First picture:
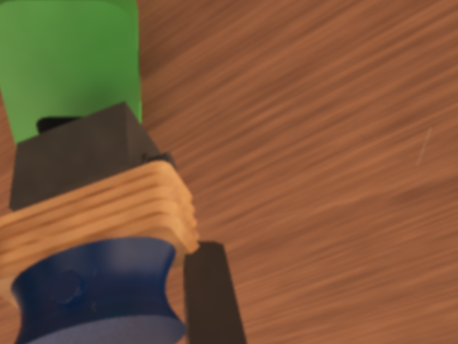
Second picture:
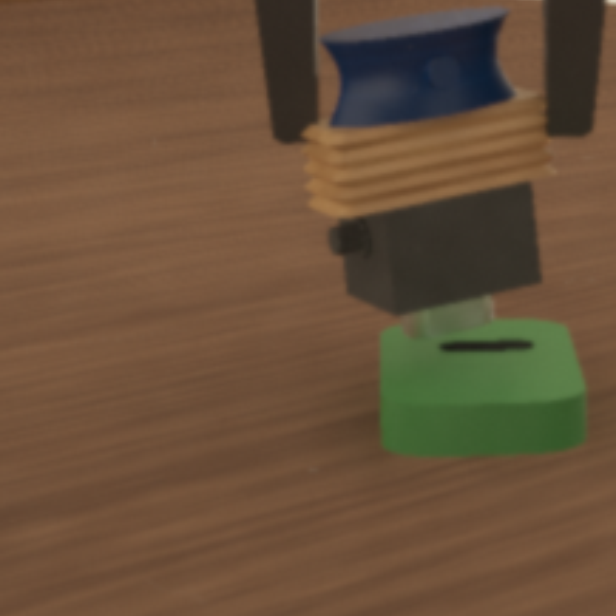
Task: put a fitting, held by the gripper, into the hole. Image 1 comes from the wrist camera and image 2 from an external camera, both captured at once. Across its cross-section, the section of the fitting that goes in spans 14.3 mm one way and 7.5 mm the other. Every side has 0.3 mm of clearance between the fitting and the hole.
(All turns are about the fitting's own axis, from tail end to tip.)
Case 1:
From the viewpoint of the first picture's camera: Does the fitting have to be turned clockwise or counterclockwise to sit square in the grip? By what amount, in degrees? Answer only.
24° clockwise
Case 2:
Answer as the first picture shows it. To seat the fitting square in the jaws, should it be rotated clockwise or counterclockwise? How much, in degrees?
24° clockwise
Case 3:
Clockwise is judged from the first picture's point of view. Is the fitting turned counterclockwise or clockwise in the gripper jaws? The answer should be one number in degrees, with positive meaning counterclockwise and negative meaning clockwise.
24
